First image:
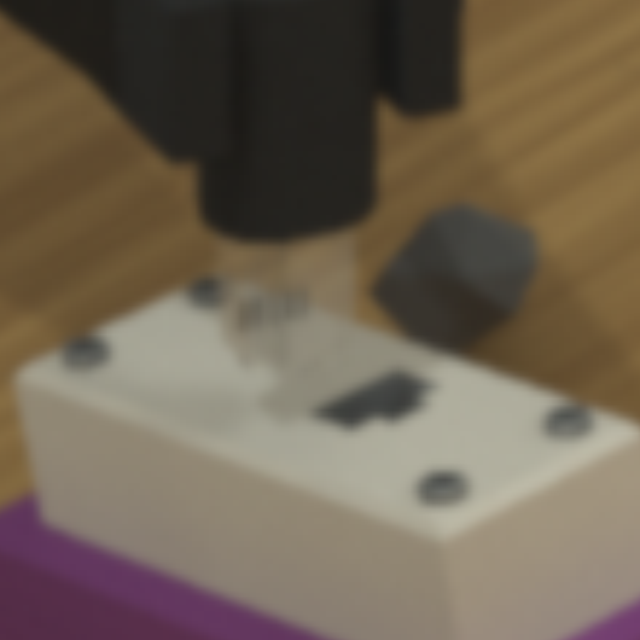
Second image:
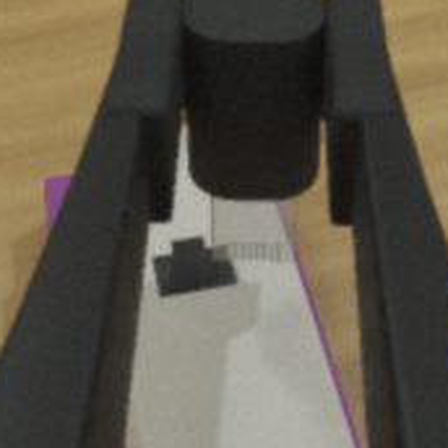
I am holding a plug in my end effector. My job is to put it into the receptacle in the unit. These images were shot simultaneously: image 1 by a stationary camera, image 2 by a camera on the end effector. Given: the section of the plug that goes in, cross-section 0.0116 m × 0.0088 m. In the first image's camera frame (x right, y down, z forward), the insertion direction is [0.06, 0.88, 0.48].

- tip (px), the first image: [287, 343]
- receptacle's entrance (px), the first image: [374, 399]
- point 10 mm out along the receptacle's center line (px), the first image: [359, 311]
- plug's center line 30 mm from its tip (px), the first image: [287, 77]
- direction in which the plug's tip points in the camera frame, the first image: [-0.11, 0.85, 0.51]
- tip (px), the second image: [253, 243]
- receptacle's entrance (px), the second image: [194, 270]
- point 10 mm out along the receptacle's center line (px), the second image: [199, 231]
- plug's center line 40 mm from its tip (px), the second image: [254, 22]
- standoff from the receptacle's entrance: 9 mm
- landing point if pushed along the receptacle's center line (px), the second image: [246, 277]
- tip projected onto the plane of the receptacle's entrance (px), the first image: [301, 421]

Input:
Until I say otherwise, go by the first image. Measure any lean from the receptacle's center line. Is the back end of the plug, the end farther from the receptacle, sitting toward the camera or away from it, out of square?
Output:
Toward the camera

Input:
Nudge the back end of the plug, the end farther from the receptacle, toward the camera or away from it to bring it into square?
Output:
Away from it

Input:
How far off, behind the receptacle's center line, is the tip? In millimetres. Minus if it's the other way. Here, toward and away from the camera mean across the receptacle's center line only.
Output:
-2

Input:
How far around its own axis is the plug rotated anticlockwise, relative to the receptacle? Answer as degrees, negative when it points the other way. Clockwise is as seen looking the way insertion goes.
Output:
-16

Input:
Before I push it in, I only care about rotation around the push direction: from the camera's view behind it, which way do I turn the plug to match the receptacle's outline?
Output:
Counterclockwise

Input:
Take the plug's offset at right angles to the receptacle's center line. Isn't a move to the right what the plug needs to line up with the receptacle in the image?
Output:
Yes

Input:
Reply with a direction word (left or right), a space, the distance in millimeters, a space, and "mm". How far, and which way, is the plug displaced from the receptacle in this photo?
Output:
left 8 mm

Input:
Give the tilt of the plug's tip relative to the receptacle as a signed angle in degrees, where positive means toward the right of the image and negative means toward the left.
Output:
-9°

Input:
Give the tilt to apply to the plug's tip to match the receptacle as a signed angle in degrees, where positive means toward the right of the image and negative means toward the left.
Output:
+9°
